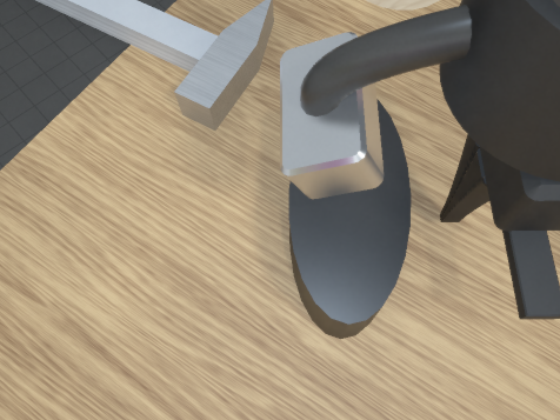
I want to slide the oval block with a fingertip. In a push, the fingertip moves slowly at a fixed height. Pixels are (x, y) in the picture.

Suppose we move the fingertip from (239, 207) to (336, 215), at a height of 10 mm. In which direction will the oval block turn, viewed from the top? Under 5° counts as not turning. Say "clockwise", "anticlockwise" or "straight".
straight
